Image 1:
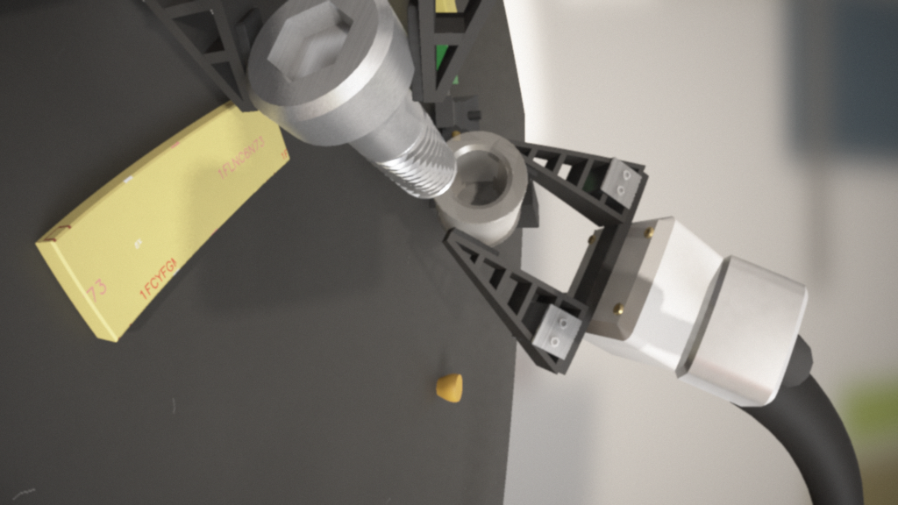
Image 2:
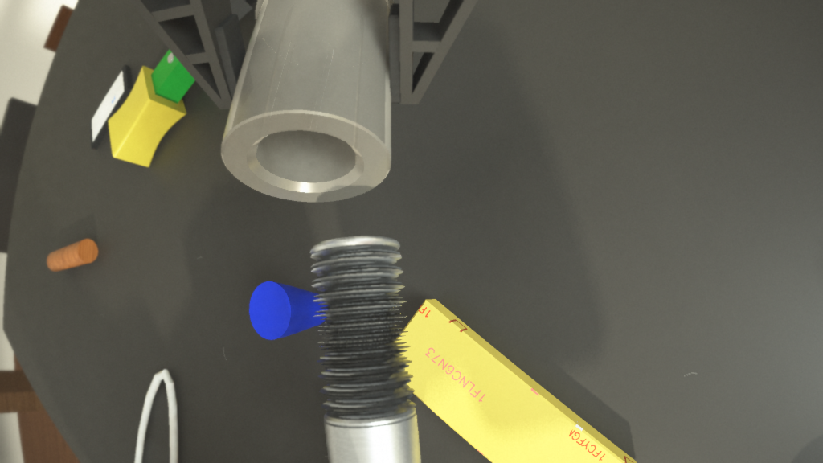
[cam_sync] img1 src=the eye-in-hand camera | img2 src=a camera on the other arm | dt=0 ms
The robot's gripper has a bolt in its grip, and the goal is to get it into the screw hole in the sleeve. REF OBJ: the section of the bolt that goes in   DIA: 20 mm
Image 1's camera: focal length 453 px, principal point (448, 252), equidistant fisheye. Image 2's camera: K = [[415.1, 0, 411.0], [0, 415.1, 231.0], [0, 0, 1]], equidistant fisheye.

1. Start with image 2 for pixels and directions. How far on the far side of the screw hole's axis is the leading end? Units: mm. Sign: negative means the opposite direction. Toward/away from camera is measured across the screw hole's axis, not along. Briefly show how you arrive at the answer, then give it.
Image 2: leading end at (355, 245), screw hole at (305, 165)
Image 1: leading end at (428, 170), screw hole at (478, 175)
Let g be the gap along the axis, d the offset away from image 2's camera, and s the offset to the right in image 2
s ≈ 11.4 mm
In image 2 it looks 15.9 mm out along the axis: 0.86 g + 0.51 d - 0.04 s = 15.9
In image 1 it looks -16.0 mm across the axis (right is positive): -0.79 d - 0.62 s = -16.0
Solving: g = 12.3 mm, d = 11.3 mm
So: 11.3
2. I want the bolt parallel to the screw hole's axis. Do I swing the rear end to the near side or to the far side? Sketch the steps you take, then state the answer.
If it were straight, the bolt would be seen about 70° from end-on
It's seen about 79° from end-on
Its rear end leans 79 - 70 = 9° to the far side, so its leading end points to the near side
So: near side
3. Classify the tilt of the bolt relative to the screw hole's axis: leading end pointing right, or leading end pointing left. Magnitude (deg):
left, 6 degrees
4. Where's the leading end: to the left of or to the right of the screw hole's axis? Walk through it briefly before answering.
Leading end at (355, 245), screw hole at (305, 165)
Gap along the axis ≈ 12.3 mm
Pushed straight in, it lands at (356, 194)
Its miss has a component of 53.3 px right
Scale that way ≈ 4.68 px/mm
Offset = 53.3 / 4.68 = 11.4 mm
So: right
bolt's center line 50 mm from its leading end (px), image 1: (364, 100)
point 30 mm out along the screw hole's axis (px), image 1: (477, 143)
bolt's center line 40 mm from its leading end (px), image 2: (371, 431)
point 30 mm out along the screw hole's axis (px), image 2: (293, 315)
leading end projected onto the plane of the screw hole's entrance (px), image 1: (431, 181)
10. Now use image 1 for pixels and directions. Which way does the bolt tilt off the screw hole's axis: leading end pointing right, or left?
right
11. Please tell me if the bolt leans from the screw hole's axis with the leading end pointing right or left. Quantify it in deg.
right, 10 degrees
